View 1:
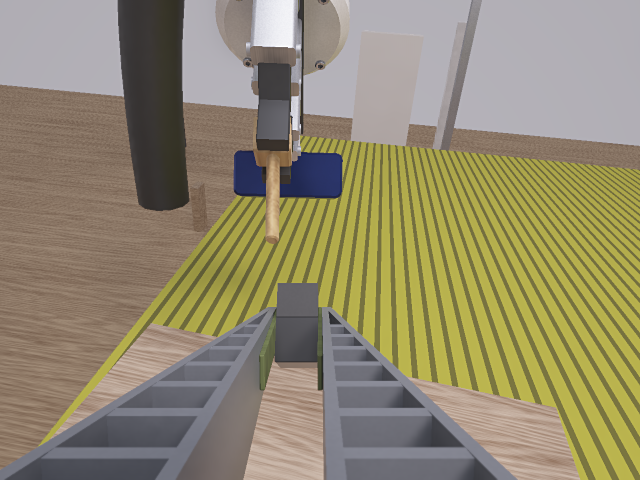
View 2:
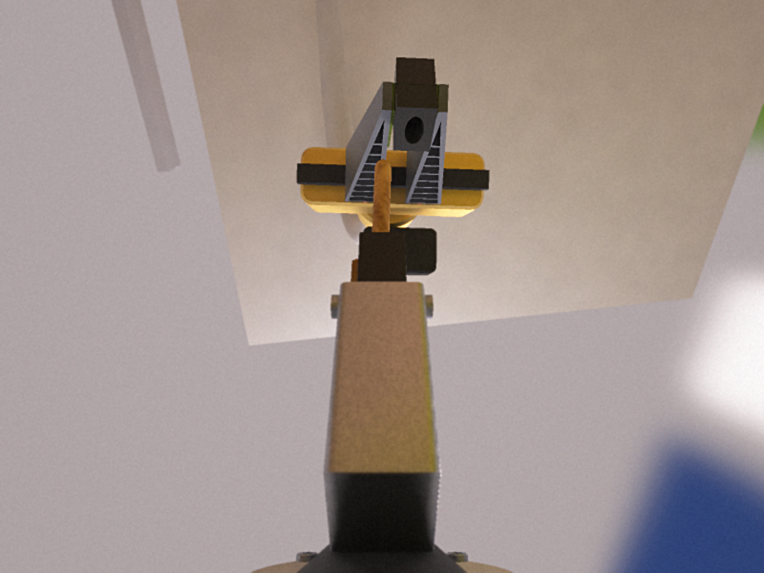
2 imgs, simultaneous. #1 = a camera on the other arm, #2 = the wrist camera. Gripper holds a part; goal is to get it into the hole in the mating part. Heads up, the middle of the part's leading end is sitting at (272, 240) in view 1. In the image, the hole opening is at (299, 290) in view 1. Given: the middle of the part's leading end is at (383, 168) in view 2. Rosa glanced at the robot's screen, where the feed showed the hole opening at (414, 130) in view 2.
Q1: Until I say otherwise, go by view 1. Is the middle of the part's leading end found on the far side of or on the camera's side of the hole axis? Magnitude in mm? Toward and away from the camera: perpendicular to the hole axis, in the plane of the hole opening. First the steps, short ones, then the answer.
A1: View 1: tip at (272, 240), hole at (299, 290)
View 2: tip at (383, 168), hole at (414, 130)
Let g be the gap along the axis, d the offset away from view 1's camera, and s the offset to the right in view 1
s ≈ -9.8 mm
In view 1 it looks 17.5 mm out along the axis: 0.96 g - 0.26 d - 0.01 s = 17.5
In view 2 it looks 9.7 mm out along the axis: 0.68 g - 0.73 d + 0.04 s = 9.7
Solving: g = 19.2 mm, d = 4.1 mm
Answer: far side, 4.1 mm
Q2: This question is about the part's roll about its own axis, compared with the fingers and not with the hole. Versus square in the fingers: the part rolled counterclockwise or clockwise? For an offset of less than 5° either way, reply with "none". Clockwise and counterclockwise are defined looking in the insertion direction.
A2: none
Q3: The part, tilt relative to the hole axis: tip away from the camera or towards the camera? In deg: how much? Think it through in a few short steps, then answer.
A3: Tip at (272, 240)
30 mm back along its center line: (273, 163)
If it were straight, that would be at (275, 168)
The difference has a component of 5.1 px towards the camera
At about 1.43 px/mm, that's 5.1 / 1.43 = 3.6 mm
Its back end leans asin(3.6 / 30) = 7° that way, so its tip points away from the camera
Answer: away, 7°
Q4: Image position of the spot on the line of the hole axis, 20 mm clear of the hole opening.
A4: (300, 235)
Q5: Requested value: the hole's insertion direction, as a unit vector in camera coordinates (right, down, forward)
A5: [0.00, 0.92, -0.38]
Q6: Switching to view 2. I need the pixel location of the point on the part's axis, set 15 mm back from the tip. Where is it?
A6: (381, 212)
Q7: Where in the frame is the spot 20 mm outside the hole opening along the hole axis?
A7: (415, 178)
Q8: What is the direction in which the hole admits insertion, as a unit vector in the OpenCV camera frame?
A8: [0.01, -0.90, 0.44]
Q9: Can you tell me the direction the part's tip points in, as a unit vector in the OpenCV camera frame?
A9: [0.03, -0.95, 0.32]
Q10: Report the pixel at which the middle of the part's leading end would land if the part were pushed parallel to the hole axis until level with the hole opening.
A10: (383, 122)
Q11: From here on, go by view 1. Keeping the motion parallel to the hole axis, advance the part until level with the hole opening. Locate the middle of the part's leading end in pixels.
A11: (269, 292)
